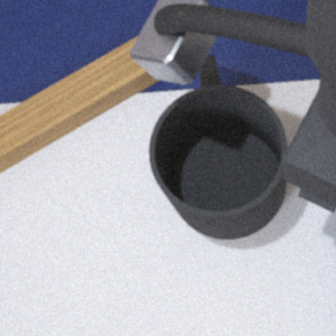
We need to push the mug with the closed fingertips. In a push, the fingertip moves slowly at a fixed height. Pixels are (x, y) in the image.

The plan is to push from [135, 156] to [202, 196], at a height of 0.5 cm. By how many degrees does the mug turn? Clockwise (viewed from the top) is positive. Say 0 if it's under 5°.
-15
